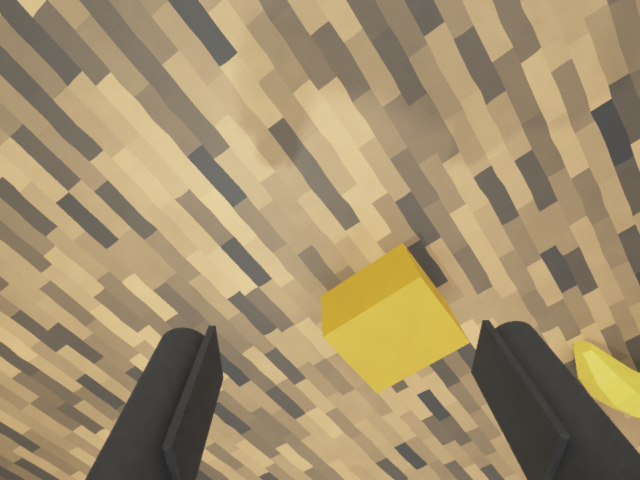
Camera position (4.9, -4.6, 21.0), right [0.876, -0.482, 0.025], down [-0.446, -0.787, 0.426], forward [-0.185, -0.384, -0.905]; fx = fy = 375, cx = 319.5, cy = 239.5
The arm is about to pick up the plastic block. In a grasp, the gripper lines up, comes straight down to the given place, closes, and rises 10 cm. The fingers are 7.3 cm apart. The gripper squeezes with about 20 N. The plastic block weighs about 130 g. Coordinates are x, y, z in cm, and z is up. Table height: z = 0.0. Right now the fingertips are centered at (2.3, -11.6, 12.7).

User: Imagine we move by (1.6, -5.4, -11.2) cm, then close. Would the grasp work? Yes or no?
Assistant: No

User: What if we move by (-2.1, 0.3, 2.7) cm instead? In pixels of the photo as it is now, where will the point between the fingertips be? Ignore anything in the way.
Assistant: (273, 460)

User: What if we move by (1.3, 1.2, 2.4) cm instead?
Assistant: (387, 366)

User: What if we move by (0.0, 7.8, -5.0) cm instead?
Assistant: (225, 80)

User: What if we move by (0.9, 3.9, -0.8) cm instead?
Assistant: (309, 212)
